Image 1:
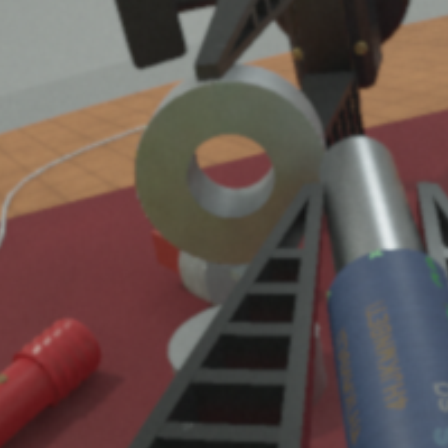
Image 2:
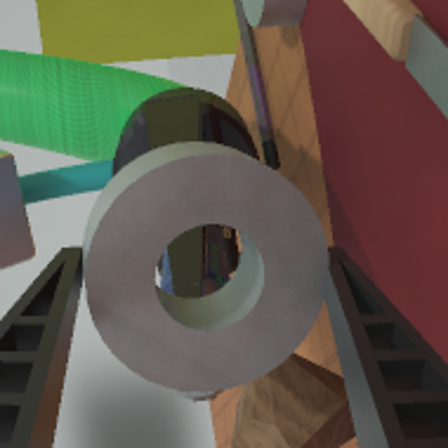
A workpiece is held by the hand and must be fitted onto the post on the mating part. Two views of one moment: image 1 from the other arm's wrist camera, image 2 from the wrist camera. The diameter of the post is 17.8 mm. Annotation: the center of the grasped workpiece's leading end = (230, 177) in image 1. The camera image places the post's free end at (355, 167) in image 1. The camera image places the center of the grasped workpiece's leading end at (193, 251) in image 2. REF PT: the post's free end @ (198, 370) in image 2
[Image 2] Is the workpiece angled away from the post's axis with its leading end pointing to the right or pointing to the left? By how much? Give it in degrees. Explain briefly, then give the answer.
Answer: Leading end at (193, 251)
20 mm back along its center line: (210, 278)
If it were straight, that would be at (193, 278)
The difference has a component of 16.6 px to the right
At about 5.22 px/mm, that's 16.6 / 5.22 = 3.2 mm
Its back end leans asin(3.2 / 20) = 9° that way, so its leading end points to the left
Answer: 9 deg left

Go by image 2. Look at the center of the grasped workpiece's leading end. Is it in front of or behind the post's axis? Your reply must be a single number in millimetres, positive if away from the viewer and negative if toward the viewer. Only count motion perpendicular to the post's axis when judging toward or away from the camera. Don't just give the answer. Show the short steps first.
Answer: Image 2: leading end at (193, 251), post at (198, 370)
Image 1: leading end at (230, 177), post at (355, 167)
Let g be the gap along the axis, d the offset away from image 2's camera, and s the offset to the right in image 2
s ≈ -0.4 mm
In image 2 it looks -25.6 mm out along the axis: 0.41 g + 0.91 d = -25.6
In image 1 it looks 5.3 mm out along the axis: 0.48 g - 0.08 d - 0.87 s = 5.3
Solving: g = 5.2 mm, d = -30.5 mm
Answer: -30.5

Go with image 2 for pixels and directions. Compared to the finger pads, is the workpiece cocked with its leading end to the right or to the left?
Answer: left
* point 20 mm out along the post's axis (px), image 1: (346, 131)
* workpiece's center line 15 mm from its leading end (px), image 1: (234, 157)
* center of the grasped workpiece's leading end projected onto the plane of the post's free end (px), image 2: (193, 245)
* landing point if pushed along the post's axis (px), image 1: (229, 187)

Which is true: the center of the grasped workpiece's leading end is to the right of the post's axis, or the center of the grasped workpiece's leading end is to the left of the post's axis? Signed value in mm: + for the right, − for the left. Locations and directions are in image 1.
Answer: -30.2

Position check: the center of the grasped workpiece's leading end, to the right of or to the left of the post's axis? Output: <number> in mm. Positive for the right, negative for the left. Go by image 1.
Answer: -30.2

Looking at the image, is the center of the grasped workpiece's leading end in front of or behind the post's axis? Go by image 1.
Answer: behind

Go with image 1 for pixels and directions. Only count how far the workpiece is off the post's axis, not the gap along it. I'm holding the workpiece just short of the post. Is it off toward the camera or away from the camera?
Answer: It's off away from the camera.
